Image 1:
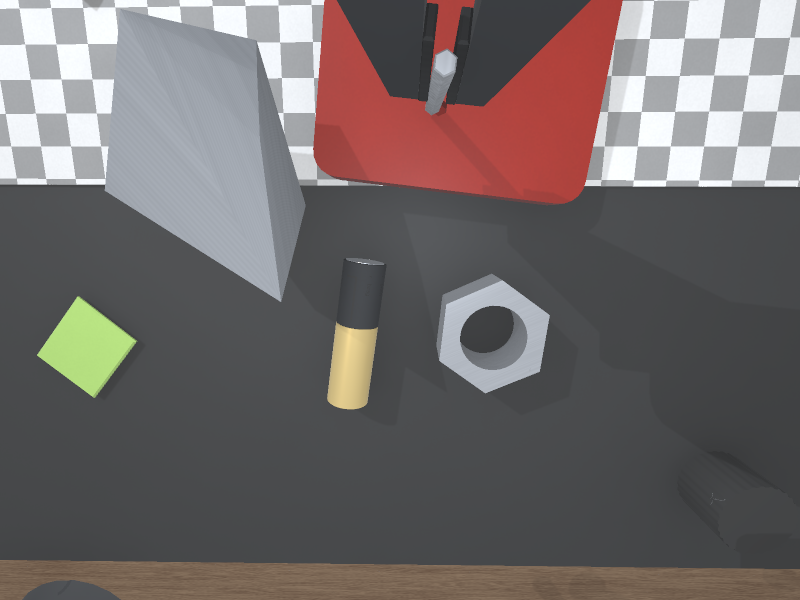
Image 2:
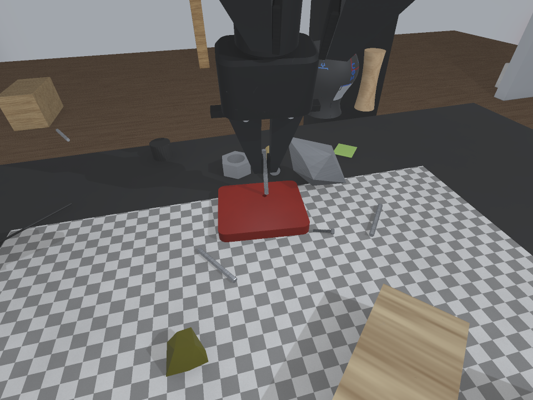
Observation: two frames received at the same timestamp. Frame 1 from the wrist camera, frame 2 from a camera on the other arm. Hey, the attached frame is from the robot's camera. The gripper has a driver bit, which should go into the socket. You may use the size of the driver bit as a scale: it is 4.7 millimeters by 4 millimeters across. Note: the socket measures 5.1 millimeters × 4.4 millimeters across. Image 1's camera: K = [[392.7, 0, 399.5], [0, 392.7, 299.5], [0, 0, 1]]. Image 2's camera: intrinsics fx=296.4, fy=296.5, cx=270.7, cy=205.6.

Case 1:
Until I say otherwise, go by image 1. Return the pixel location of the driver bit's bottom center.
(432, 106)
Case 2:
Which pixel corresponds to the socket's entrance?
(439, 107)
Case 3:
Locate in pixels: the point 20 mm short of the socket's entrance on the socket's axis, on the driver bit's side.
(444, 83)
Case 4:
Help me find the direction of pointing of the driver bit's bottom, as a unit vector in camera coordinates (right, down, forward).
[0.03, -0.30, 0.95]
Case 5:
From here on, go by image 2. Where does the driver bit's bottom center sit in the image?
(266, 193)
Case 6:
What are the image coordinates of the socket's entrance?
(264, 195)
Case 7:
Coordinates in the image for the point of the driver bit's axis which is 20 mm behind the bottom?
(265, 176)
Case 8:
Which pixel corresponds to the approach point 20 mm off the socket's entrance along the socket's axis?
(264, 179)
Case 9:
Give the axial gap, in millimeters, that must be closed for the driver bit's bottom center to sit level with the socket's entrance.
1.8 mm
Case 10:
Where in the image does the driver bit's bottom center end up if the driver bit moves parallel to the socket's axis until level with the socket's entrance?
(266, 195)
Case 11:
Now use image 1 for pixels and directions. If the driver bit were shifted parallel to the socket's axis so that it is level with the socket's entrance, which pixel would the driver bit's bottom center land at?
(432, 108)
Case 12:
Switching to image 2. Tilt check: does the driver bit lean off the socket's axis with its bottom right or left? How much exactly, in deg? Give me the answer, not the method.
Right, 2°
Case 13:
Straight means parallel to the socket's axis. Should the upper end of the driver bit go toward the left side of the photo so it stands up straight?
No
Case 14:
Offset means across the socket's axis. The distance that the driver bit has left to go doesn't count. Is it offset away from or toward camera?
Away
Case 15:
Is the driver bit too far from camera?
Yes
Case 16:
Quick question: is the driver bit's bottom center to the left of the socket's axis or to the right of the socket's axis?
Right
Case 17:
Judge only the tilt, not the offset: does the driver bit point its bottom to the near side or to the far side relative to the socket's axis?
Near side
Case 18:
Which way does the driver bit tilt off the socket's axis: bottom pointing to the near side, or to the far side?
Near side
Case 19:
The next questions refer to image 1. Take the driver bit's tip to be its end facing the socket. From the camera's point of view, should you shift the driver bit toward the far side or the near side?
The far side
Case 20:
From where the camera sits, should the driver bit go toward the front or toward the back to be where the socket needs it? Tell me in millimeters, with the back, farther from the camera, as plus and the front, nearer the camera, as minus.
+0.7 mm
